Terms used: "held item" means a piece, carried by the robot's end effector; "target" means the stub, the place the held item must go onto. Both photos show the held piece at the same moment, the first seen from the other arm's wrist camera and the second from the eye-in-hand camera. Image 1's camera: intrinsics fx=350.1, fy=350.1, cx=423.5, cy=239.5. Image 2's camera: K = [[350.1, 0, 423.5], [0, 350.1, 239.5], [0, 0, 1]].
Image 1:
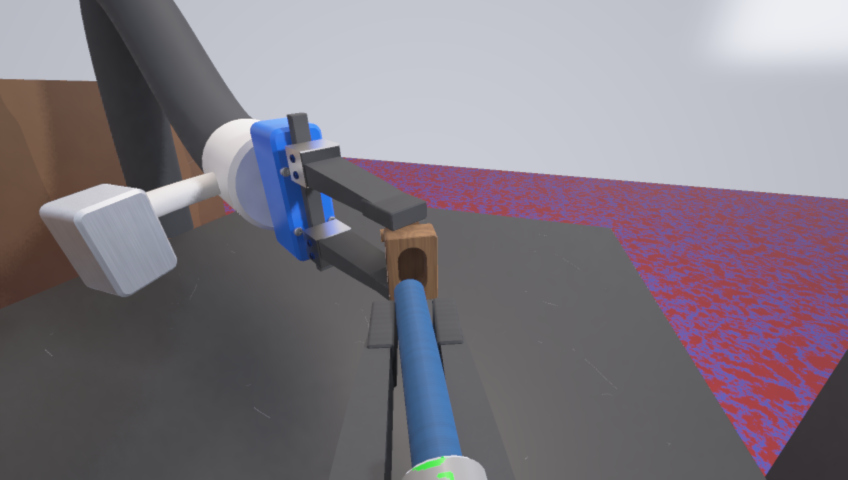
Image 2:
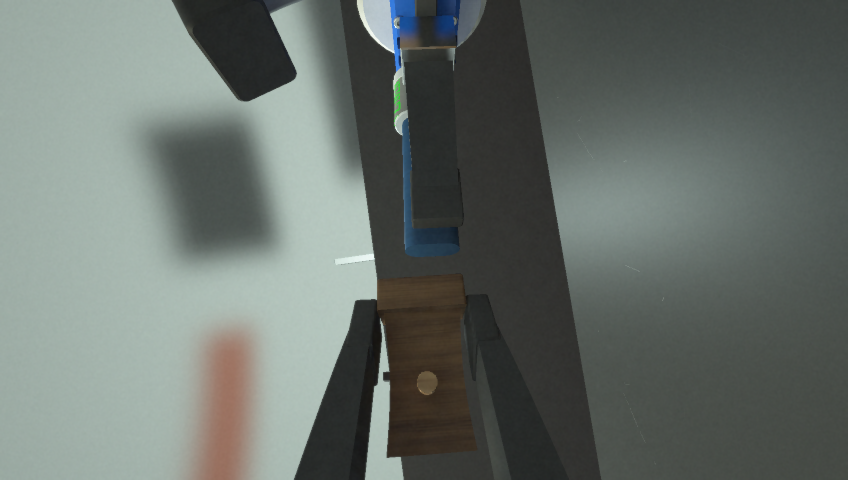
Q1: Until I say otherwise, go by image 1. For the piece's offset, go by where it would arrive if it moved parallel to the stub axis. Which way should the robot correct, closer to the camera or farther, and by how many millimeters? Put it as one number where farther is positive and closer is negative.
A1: +4.3 mm
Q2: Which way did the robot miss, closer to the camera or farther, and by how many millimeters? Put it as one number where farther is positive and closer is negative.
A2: -4.3 mm
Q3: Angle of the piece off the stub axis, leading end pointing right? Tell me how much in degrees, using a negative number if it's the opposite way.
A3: 1
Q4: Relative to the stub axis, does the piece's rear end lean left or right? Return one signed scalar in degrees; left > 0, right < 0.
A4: 1
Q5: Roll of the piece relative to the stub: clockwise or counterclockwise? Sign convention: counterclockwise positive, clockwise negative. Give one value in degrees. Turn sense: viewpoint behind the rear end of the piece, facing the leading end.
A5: 0
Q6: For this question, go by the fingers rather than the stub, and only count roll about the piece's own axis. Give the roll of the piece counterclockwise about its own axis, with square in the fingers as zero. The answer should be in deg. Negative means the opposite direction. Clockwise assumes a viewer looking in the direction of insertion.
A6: 0
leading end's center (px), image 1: [412, 271]
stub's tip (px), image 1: [409, 302]
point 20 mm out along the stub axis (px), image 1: [404, 270]
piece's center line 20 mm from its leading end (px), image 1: [406, 245]
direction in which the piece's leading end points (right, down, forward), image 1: [0.15, 0.45, -0.88]
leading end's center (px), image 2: [420, 286]
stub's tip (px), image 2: [432, 250]
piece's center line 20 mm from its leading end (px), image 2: [424, 347]
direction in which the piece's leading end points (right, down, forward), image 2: [-0.07, -0.88, 0.47]
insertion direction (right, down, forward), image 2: [-0.05, -0.89, 0.45]
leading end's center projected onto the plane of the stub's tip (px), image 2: [419, 254]
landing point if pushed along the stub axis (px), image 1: [416, 290]
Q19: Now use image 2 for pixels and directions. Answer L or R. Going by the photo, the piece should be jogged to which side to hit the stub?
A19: R
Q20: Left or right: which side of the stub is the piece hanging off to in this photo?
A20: left
